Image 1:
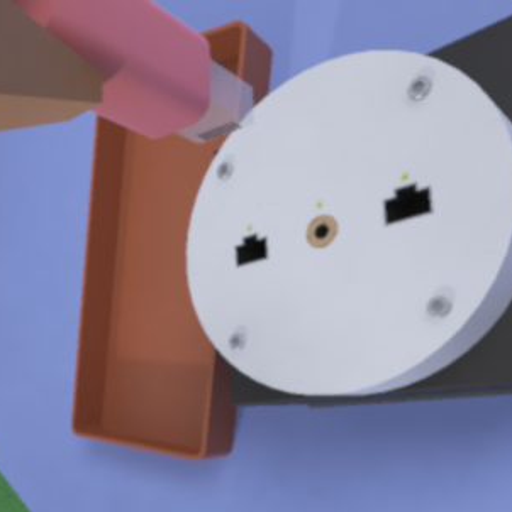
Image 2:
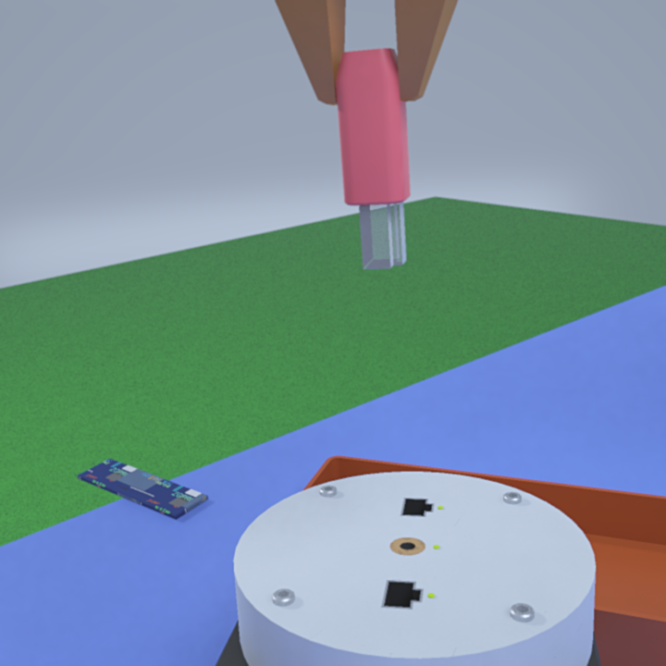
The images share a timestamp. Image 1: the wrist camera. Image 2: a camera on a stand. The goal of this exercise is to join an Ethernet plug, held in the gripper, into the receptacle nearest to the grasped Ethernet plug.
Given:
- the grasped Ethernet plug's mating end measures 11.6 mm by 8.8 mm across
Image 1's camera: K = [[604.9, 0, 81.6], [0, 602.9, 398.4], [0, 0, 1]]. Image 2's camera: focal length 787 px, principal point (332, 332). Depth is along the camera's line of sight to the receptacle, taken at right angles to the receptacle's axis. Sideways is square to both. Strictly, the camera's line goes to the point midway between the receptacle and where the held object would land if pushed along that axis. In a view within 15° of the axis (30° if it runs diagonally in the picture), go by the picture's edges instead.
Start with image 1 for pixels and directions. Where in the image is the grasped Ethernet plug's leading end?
(225, 117)
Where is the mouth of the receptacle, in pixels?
(407, 206)
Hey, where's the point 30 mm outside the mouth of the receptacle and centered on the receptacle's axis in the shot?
(361, 181)
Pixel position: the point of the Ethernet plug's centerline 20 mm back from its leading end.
(158, 79)
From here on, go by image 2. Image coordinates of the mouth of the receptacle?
(399, 594)
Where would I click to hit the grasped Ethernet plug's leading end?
(381, 263)
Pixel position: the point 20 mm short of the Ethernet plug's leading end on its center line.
(376, 179)
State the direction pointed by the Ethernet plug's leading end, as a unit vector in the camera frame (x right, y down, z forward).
[0.08, 0.96, 0.28]
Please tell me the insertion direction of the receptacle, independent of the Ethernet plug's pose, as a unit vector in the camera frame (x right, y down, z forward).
[0.05, 0.97, 0.24]
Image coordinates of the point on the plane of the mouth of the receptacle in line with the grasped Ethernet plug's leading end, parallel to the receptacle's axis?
(392, 594)
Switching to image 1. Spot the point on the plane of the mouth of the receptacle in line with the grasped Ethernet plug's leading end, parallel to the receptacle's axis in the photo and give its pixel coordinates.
(408, 212)
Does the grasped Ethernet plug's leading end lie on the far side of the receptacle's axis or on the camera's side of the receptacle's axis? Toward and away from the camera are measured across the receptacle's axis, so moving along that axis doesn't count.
camera's side
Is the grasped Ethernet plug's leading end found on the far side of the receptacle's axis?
no
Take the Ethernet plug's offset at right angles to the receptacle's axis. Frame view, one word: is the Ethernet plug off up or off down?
down
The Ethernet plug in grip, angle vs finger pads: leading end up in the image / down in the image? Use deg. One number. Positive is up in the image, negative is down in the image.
1.5
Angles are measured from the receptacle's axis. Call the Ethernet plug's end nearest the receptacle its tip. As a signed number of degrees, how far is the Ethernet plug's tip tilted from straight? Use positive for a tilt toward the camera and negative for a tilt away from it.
-2.9°
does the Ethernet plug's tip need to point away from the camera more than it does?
no
